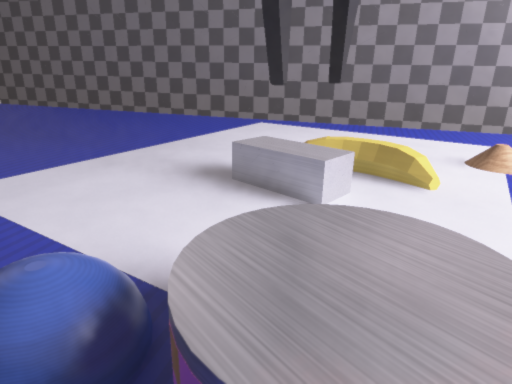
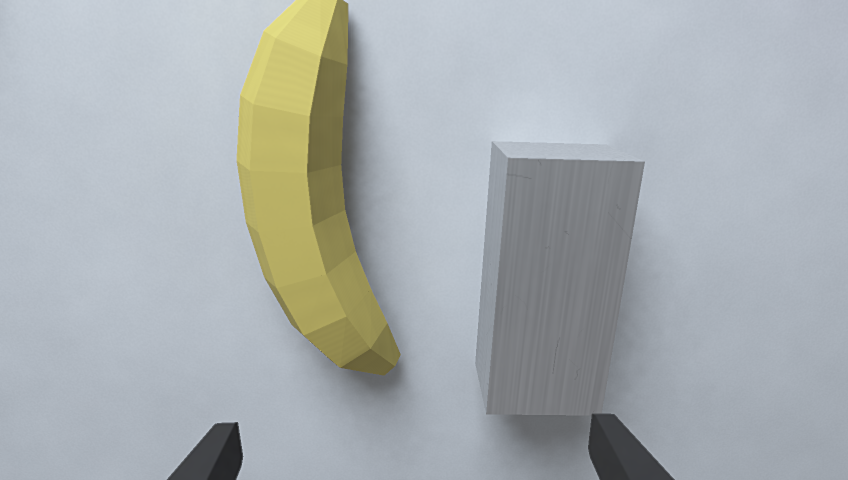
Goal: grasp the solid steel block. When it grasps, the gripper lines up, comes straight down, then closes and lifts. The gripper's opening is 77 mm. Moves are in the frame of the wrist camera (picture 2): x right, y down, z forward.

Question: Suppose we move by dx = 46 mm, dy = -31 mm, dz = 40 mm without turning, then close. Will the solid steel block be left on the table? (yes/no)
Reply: no

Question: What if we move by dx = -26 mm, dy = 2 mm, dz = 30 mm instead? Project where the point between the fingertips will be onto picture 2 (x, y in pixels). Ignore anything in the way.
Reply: (324, 402)

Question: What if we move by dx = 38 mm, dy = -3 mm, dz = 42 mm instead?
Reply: (543, 374)
